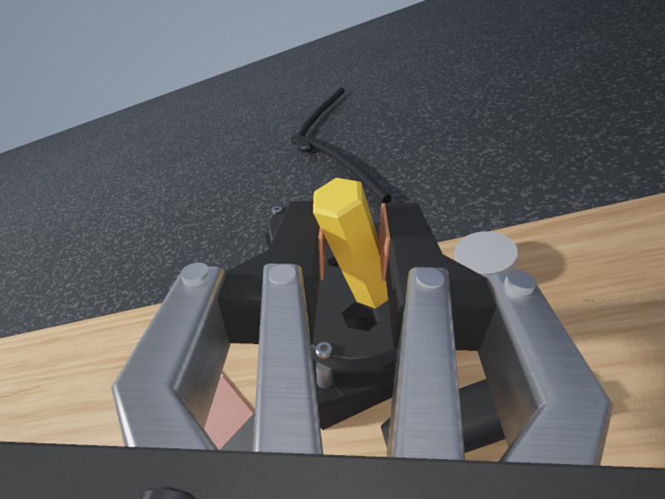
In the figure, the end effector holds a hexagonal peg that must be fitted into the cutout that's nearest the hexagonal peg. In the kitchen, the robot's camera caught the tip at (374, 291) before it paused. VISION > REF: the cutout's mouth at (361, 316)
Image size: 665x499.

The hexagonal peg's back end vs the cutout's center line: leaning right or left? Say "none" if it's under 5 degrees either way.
left
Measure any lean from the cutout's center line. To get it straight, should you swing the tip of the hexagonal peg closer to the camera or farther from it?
closer
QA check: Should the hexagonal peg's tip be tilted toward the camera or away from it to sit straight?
The tip should be tilted 16.8° toward the camera.
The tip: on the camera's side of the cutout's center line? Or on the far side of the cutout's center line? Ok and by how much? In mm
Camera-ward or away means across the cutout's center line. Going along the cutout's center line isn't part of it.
camera's side, 0.5 mm
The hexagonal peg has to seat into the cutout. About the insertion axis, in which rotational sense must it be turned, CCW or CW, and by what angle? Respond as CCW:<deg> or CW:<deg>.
CCW:19.1
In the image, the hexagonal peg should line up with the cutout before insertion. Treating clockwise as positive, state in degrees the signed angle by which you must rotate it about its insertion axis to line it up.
-19.1°
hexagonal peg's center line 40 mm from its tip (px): (336, 196)
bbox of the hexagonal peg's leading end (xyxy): [359, 277, 390, 306]
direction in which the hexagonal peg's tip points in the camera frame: [0.28, 0.59, 0.76]
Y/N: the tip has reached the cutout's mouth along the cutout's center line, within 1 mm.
no
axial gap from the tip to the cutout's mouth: 11.8 mm
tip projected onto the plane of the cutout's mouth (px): (371, 318)
